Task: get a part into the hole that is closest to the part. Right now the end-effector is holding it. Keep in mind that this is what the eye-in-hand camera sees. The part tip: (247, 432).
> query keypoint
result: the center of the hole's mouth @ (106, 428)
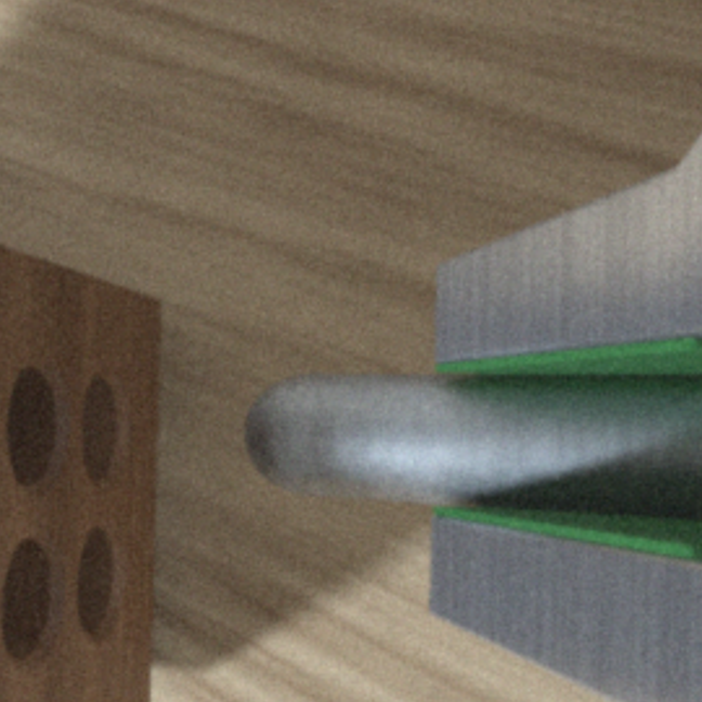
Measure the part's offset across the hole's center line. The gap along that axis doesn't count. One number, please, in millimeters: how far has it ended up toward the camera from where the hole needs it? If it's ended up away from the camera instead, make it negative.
+6.0 mm
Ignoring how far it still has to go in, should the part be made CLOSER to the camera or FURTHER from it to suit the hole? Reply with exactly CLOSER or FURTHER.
FURTHER
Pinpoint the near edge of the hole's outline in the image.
(85, 428)
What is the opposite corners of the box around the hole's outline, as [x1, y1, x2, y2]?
[85, 376, 126, 481]
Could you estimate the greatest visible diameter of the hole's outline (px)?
105 px
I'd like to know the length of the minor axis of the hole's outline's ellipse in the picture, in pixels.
40 px
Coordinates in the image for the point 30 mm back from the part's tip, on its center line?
(581, 443)
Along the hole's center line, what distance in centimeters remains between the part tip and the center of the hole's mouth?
1.86 cm
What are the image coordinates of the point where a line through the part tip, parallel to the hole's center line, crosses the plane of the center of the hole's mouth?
(87, 427)
